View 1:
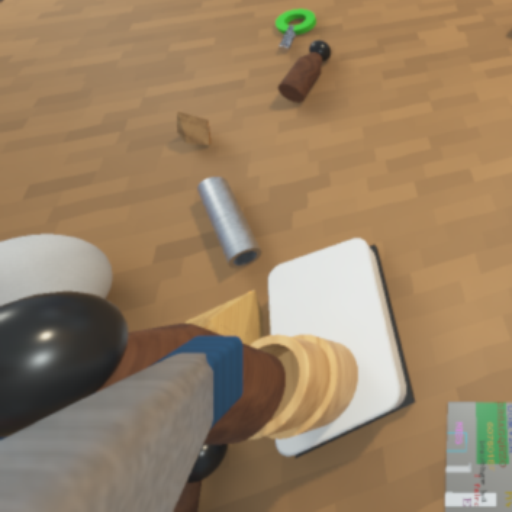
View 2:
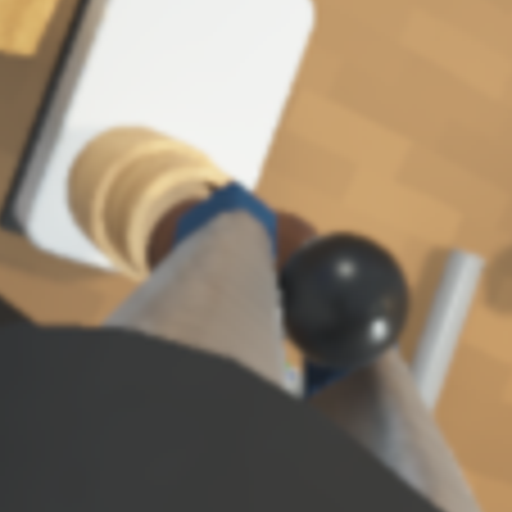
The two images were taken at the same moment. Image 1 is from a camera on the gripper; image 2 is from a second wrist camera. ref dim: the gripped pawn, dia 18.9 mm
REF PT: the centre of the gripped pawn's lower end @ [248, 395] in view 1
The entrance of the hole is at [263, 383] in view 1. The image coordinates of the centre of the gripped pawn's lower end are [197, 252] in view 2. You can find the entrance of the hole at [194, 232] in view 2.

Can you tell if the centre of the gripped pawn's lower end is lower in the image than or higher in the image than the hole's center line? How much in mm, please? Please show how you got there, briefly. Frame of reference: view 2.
Leading end at [197, 252], hole at [194, 232]
Gap along the axis ≈ 6.2 mm
Pushed straight in, it lands at [186, 243]
Its miss has a component of 10.8 px toward the bottom of the picture
Scale that way ≈ 5.55 px/mm
Offset = 10.8 / 5.55 = 1.9 mm
=> Lower, 1.9 mm
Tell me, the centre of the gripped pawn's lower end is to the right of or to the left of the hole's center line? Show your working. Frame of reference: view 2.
Leading end at [197, 252], hole at [194, 232]
Gap along the axis ≈ 6.2 mm
Pushed straight in, it lands at [186, 243]
Its miss has a component of 8.2 px left
Scale that way ≈ 5.44 px/mm
Offset = 8.2 / 5.44 = 1.5 mm
=> Left
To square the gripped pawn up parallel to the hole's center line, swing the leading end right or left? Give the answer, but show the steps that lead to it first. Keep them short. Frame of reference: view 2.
Leading end at [197, 252]
50 mm back along its center line: [339, 298]
If it were straight, that would be at [325, 346]
The difference has a component of 14.5 px right
At about 7.26 px/mm, that's 14.5 / 7.26 = 2.0 mm
Its back end leans asin(2.0 / 50) = 2° that way, so its leading end points left
=> Right
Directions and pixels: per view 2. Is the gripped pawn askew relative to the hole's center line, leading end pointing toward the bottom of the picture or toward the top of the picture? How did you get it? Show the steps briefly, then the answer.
Leading end at [197, 252]
50 mm back along its center line: [339, 298]
If it were straight, that would be at [325, 346]
The difference has a component of 45.1 px toward the top of the picture
At about 7.74 px/mm, that's 45.1 / 7.74 = 5.8 mm
Its back end leans asin(5.8 / 50) = 7° that way, so its leading end points toward the bottom of the picture
=> Down
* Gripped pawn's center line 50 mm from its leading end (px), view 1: [45, 359]
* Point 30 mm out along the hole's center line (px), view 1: [185, 384]
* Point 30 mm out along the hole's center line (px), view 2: [258, 276]
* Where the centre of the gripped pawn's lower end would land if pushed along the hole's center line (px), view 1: [261, 394]
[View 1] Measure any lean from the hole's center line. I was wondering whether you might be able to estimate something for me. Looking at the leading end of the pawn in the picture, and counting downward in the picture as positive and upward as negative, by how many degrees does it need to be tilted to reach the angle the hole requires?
-7°
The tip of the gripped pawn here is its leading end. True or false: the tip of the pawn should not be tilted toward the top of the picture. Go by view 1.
False
